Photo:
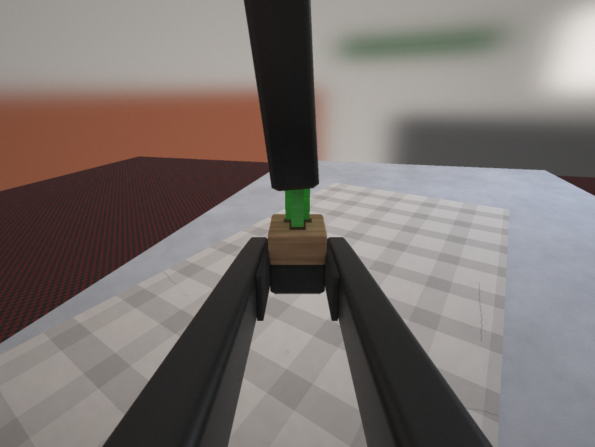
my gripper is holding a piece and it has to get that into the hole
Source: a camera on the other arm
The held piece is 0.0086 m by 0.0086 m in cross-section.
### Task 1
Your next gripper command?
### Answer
It's lined up and straight, so guide it straight in.
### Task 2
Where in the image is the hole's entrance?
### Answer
[297, 223]
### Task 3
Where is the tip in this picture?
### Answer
[297, 222]
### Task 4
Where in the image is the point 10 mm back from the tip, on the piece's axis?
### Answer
[297, 194]
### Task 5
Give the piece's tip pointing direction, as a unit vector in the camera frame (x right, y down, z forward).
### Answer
[0.00, 0.92, 0.40]
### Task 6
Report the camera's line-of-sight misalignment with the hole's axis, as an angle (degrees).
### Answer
66 degrees
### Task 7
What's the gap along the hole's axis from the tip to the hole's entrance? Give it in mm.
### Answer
0.6 mm
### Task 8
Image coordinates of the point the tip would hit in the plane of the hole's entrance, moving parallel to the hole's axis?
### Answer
[297, 223]
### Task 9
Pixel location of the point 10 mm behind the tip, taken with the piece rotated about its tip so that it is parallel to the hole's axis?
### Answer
[297, 194]
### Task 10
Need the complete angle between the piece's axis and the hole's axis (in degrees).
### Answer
0 degrees
